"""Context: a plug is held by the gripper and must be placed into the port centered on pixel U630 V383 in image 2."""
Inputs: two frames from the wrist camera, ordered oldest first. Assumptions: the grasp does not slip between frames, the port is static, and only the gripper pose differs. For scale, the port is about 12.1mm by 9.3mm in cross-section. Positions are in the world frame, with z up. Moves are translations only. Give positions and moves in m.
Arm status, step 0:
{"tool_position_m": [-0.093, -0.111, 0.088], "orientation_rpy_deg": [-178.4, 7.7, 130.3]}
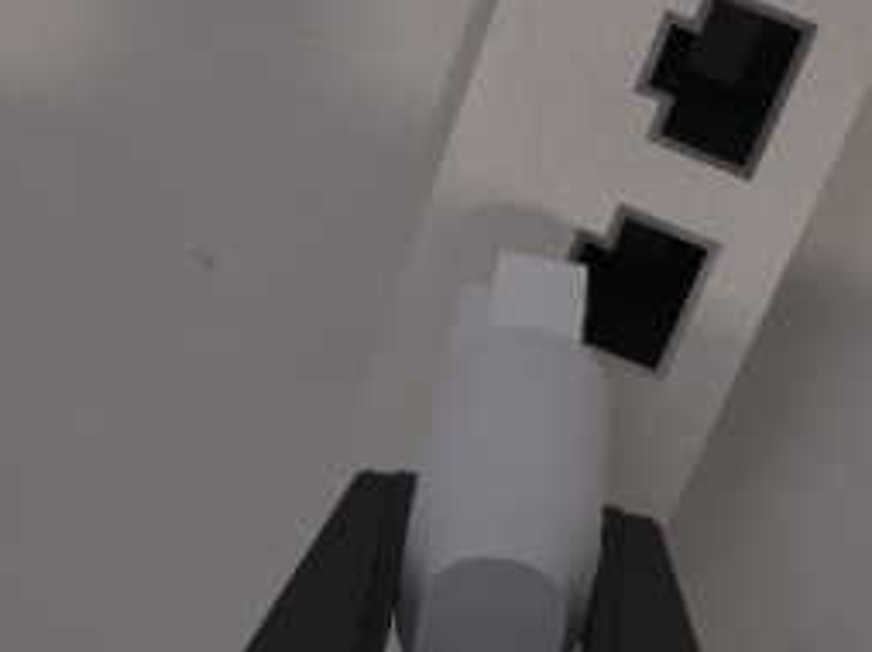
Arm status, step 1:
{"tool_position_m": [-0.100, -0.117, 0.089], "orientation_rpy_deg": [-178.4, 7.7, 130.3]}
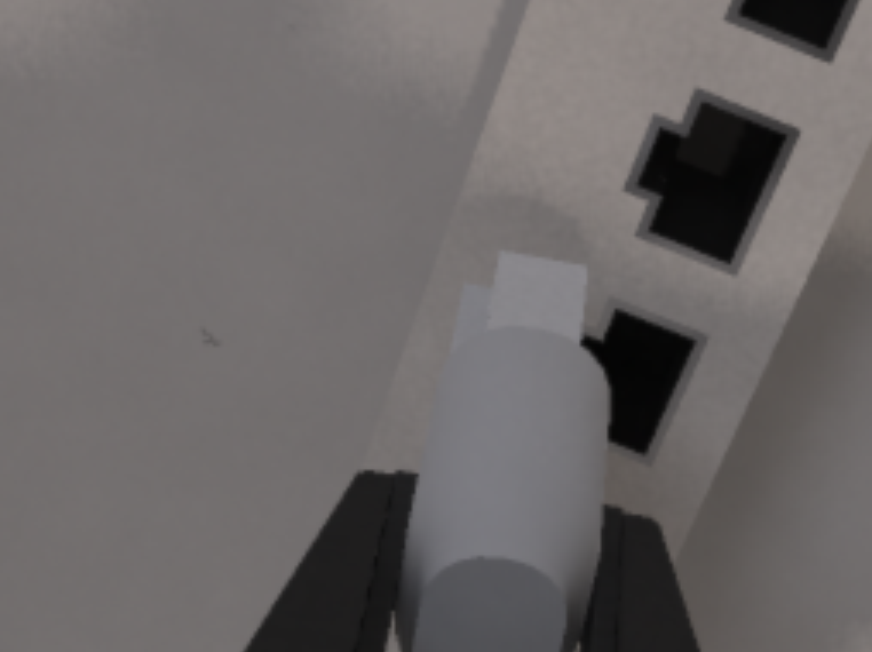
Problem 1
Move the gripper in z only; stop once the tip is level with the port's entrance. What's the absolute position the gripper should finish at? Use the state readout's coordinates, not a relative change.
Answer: [-0.100, -0.117, 0.079]
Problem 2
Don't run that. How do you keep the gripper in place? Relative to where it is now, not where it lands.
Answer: [0.000, 0.000, 0.000]
